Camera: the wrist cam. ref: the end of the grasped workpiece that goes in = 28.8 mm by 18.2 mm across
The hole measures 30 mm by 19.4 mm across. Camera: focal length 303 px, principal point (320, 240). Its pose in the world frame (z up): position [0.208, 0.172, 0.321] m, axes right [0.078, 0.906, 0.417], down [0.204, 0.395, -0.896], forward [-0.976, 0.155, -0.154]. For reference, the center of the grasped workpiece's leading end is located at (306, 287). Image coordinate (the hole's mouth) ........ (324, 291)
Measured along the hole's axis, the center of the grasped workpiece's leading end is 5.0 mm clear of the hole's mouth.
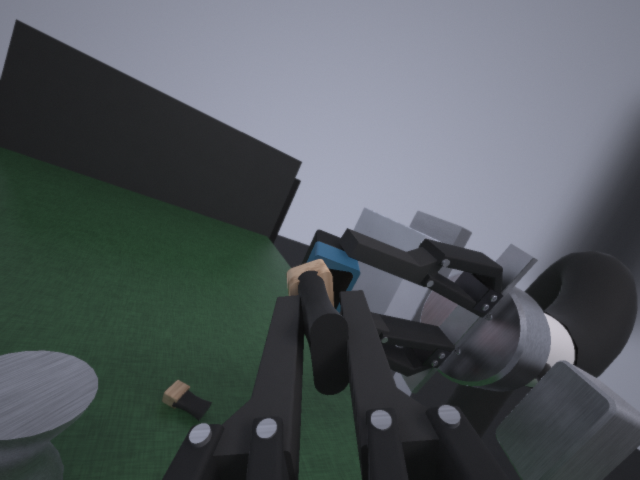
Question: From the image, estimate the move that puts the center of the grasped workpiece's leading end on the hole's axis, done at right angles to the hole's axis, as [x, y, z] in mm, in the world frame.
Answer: [-0.2, 10.2, -0.8]
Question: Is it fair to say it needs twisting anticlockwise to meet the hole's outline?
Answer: No
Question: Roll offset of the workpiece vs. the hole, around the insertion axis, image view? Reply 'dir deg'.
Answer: ccw 25.7
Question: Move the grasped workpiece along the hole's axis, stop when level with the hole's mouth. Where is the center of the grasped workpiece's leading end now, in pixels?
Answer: (307, 282)
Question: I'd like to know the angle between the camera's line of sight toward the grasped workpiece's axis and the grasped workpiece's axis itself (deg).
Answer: 24.9°
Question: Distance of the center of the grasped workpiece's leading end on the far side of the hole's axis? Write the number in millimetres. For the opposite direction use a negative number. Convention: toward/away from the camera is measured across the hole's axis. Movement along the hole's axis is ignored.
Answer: -4.7
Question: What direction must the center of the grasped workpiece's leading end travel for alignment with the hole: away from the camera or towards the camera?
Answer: Away
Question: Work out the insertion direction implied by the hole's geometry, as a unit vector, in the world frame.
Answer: [-0.98, 0.00, 0.21]
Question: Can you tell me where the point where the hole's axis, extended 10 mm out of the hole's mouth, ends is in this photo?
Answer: (324, 302)
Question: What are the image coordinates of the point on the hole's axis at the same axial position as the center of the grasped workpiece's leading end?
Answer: (324, 296)
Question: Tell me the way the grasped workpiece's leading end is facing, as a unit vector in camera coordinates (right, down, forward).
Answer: [-0.19, -0.25, 0.95]
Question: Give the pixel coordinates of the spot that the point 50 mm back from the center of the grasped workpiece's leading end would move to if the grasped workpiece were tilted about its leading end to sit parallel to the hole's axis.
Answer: (298, 368)
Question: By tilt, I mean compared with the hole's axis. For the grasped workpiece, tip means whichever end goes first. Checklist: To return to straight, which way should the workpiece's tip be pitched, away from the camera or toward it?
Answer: The tip should be pitched 8.6° toward the camera.
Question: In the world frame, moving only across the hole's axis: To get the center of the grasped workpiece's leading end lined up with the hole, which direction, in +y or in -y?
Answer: +y
